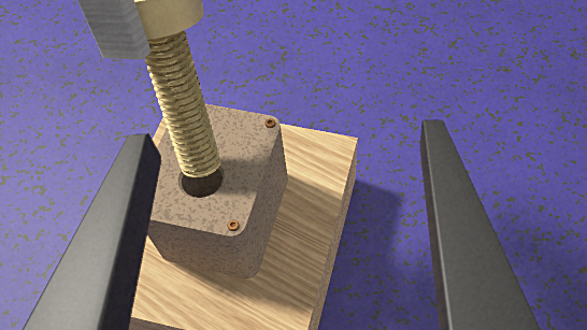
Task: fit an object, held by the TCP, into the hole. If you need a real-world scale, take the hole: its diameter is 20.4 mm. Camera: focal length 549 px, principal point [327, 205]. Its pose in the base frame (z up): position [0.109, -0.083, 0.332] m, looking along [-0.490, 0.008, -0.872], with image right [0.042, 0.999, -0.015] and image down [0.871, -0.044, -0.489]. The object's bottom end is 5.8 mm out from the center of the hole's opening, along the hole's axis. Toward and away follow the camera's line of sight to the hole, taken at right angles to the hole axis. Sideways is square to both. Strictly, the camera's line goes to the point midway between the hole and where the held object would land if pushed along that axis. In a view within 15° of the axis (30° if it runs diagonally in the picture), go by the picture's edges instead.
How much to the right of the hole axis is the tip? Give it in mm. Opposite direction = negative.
2.3
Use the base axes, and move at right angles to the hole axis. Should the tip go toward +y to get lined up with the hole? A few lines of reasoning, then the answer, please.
Move to the right ≈ -2.3 mm, along [-0.37, 0.93, 0.00]
Move further from the camera ≈ -3.0 mm, along [-0.93, -0.37, 0.00]
y: -2.3 × 0.93 + -3.0 × -0.37 = -1.0 mm
=> No
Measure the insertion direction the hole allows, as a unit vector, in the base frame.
[0.00, 0.00, -1.00]
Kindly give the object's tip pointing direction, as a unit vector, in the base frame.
[0.33, 0.06, -0.94]
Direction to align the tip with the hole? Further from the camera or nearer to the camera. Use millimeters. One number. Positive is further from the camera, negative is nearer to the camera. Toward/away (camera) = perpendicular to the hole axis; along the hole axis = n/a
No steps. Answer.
-3.0
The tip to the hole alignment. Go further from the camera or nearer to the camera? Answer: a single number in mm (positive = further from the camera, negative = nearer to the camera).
-3.0
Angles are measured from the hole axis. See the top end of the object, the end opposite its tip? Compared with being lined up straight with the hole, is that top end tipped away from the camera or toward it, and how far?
Away from the camera, 19 degrees.
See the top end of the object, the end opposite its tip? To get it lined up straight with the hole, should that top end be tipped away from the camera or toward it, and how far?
Toward the camera, 19 degrees.
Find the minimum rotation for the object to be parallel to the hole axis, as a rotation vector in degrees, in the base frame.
[-4, 19, 0]
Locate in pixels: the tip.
[201, 166]
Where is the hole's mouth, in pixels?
[201, 178]
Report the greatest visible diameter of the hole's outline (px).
42
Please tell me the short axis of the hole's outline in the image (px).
34
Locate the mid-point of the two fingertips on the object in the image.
[156, 28]
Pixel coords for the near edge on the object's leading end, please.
[205, 176]
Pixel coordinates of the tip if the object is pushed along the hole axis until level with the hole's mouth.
[203, 172]
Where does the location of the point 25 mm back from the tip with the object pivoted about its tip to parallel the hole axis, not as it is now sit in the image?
[189, 135]
